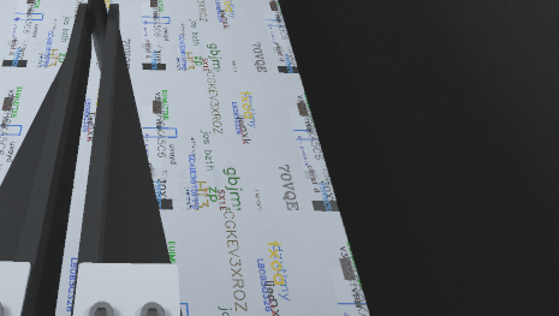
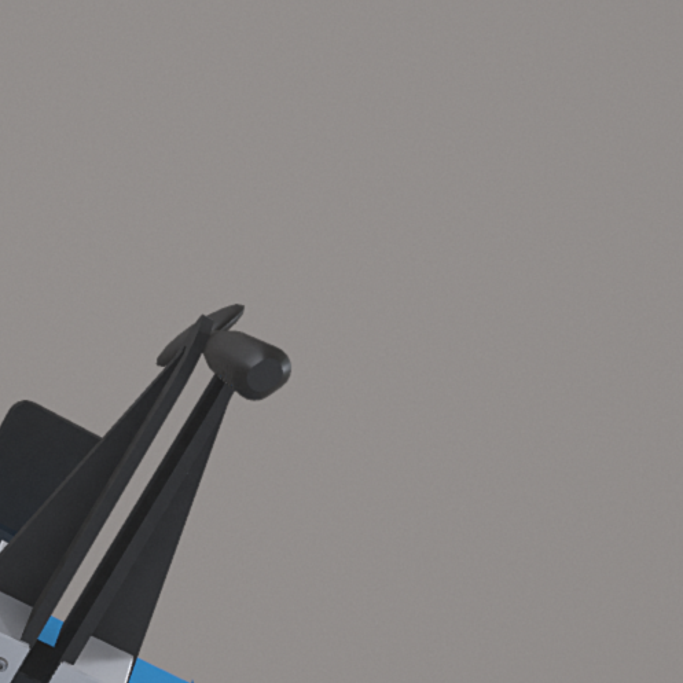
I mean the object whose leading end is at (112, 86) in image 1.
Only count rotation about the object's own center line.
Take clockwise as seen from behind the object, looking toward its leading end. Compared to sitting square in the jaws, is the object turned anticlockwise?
yes
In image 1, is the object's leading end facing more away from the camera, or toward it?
away
